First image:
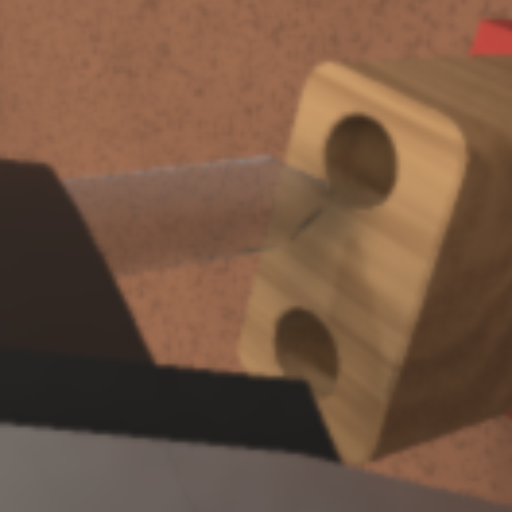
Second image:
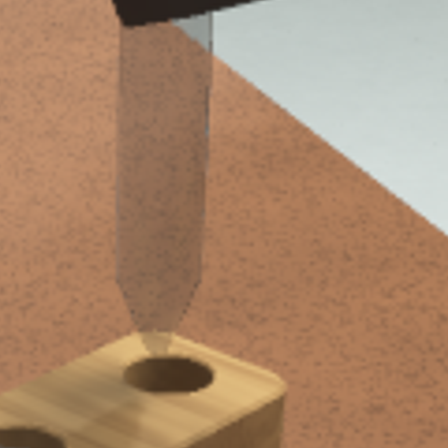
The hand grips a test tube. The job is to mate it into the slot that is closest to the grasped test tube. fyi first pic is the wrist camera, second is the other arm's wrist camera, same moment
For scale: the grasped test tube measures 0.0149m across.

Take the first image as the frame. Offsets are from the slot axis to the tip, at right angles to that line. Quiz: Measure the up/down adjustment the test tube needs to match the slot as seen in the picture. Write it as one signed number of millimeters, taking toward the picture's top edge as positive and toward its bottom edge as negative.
+4.7 mm

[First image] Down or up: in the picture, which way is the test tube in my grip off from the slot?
down

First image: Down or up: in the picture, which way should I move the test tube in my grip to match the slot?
up

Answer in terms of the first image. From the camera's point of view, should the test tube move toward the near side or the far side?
Toward the near side.
